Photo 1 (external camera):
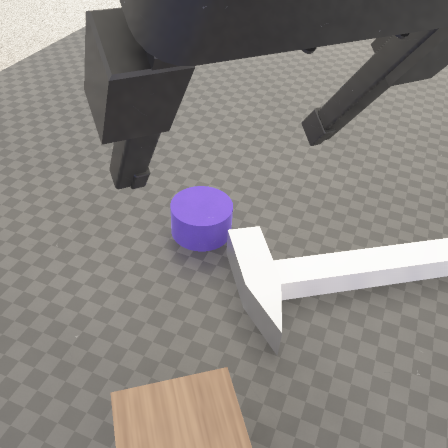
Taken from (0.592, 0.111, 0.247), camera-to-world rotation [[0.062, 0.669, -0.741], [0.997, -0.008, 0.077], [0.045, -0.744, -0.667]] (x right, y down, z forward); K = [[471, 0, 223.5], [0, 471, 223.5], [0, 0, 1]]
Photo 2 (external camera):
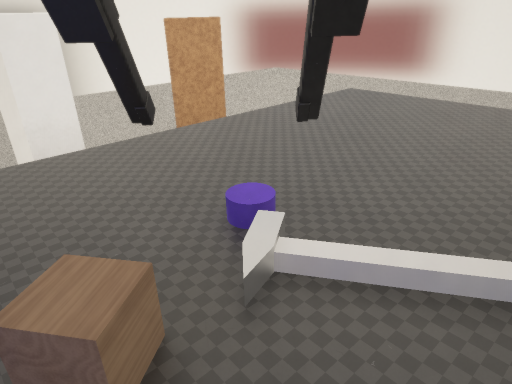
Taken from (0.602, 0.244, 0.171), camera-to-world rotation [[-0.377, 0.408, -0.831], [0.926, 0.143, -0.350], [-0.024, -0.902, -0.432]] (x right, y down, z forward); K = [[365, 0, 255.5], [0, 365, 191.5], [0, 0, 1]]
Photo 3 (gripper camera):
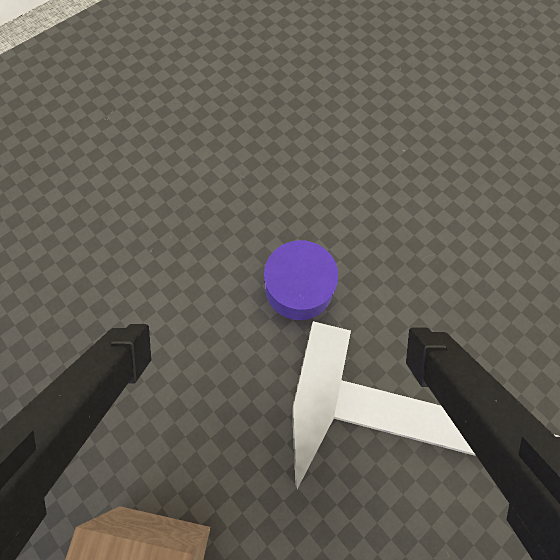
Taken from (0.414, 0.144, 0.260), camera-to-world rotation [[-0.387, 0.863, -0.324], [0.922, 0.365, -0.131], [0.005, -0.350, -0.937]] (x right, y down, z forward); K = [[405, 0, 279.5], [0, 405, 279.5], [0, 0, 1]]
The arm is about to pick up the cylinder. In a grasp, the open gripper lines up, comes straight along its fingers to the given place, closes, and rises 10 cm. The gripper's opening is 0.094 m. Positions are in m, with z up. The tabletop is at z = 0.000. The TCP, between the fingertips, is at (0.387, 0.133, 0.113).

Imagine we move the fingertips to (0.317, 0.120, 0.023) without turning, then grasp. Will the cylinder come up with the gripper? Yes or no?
Yes

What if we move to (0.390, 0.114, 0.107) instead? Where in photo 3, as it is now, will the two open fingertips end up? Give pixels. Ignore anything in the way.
(106, 335) and (351, 338)
